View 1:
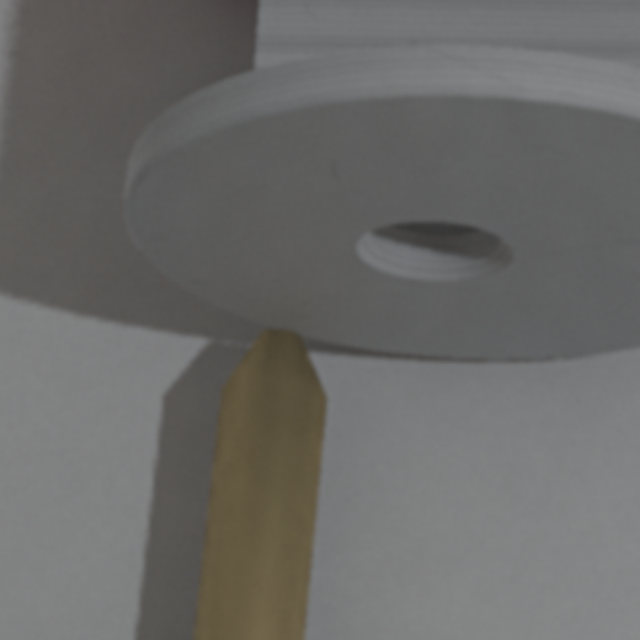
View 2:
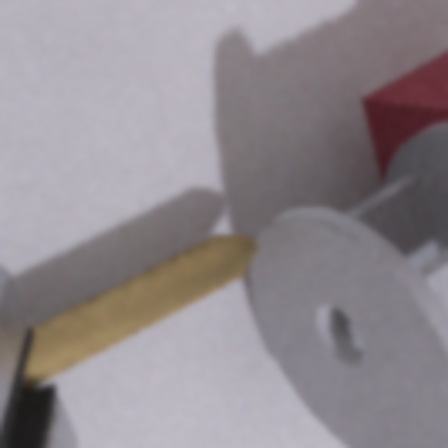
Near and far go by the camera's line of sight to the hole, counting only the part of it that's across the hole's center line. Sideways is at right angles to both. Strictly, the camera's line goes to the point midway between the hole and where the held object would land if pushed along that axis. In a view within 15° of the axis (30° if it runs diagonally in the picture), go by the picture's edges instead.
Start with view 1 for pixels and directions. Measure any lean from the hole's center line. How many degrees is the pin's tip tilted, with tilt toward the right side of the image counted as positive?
2°
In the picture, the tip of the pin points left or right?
right
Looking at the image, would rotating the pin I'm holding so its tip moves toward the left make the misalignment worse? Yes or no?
No
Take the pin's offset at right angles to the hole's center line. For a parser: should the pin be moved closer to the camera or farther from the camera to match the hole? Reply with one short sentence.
It should be moved closer to the camera.
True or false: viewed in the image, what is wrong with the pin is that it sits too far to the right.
False
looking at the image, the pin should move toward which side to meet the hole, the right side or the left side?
the right side
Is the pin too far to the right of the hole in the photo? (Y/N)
N
